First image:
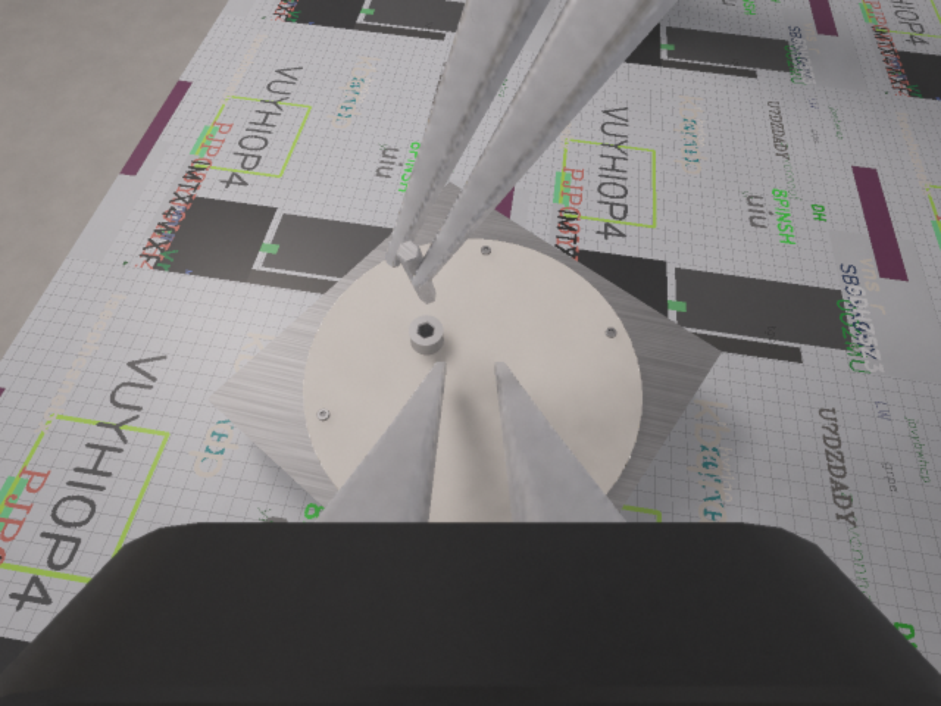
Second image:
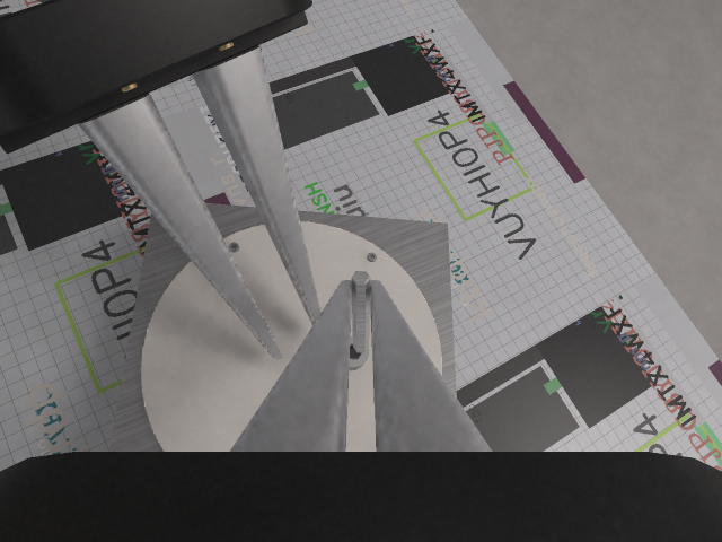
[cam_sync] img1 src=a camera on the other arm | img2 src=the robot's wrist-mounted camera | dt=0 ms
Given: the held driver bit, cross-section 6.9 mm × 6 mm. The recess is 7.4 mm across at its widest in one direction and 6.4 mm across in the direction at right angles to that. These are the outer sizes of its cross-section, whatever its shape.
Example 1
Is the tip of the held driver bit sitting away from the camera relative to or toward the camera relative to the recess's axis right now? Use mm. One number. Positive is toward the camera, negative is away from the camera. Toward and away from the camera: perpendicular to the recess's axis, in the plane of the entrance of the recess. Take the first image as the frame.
-2.1
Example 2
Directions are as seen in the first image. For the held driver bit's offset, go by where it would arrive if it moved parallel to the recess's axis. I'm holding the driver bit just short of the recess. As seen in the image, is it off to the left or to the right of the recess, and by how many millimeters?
To the right, 2.3 mm
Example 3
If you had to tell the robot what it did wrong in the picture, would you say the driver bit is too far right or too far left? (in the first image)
I'd say it's too far right.
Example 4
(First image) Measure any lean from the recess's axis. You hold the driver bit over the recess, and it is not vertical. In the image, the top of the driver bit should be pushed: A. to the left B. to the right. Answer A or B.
B
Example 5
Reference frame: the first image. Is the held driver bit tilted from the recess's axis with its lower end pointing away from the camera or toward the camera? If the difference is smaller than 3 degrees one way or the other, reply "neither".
Away
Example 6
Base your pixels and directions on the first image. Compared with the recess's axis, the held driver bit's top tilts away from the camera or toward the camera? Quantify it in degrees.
Toward, 17.5 degrees
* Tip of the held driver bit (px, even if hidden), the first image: [428, 296]
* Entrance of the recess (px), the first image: [425, 330]
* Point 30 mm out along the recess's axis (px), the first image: [421, 291]
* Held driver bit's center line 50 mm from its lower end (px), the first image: [408, 252]
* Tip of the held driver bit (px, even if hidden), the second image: [361, 347]
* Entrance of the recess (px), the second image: [353, 351]
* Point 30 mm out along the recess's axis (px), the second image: [363, 336]
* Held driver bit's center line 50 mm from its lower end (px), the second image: [361, 278]
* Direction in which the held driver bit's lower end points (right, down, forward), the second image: [0.00, 0.61, 0.80]
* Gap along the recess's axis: 22.8 mm
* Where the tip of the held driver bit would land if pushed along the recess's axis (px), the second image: [353, 358]
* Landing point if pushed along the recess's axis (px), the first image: [430, 325]
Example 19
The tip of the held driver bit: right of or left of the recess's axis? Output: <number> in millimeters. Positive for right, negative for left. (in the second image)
-0.1
